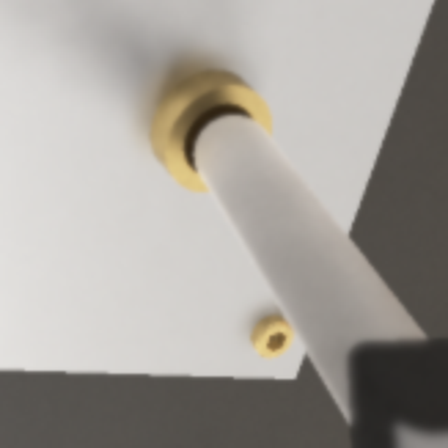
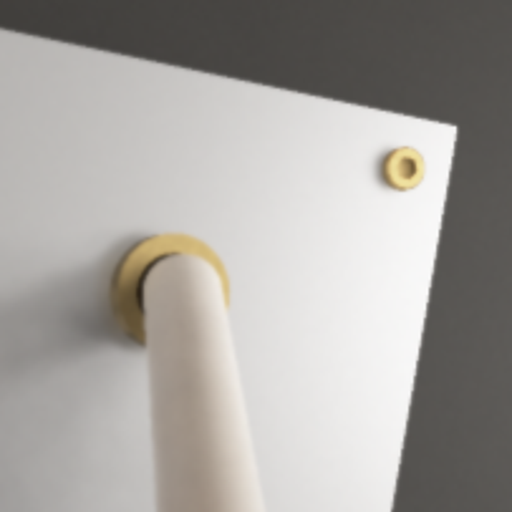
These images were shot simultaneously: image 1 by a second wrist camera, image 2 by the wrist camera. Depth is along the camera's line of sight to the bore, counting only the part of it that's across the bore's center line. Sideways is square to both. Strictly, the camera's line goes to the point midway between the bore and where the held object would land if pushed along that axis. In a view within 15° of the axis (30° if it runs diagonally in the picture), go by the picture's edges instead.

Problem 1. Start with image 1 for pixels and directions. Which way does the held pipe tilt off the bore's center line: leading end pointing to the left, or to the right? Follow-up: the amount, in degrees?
right, 4°

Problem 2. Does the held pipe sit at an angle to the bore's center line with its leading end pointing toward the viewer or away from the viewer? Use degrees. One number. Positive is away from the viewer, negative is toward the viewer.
24
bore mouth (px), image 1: [219, 139]
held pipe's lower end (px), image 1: [234, 155]
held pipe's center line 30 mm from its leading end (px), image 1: [317, 276]
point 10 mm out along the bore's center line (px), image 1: [275, 198]
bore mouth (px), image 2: [174, 292]
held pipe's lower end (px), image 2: [182, 291]
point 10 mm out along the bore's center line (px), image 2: [204, 290]
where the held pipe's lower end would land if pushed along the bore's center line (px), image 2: [174, 292]
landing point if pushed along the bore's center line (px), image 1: [219, 139]

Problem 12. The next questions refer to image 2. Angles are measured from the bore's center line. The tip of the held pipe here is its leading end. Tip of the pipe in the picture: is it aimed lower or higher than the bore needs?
higher

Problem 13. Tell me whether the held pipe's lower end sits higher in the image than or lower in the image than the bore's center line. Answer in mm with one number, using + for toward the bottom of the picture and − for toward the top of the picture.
0.0
